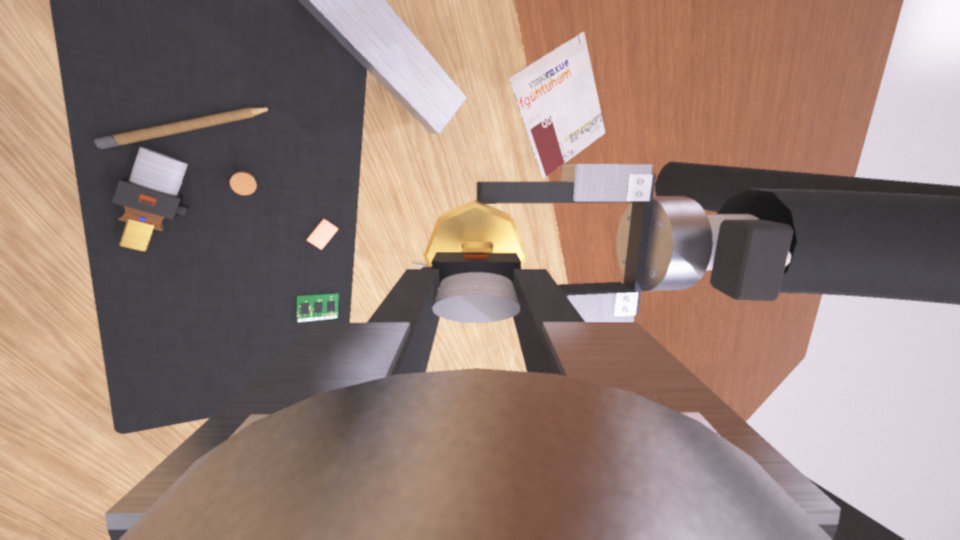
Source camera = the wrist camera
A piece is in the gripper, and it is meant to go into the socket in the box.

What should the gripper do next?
It's lined up and straight, so slide it straight in.
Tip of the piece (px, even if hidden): [476, 256]
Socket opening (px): [476, 252]
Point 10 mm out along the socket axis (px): [476, 255]
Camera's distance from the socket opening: 21.7 cm
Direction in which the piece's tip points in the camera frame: [-0.01, -0.26, 0.97]

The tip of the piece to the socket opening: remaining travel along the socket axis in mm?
Unclear when looking along the axis: about 2 to 25 mm. A side view would help.
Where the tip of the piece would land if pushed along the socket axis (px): [476, 252]
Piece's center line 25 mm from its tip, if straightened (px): [476, 267]
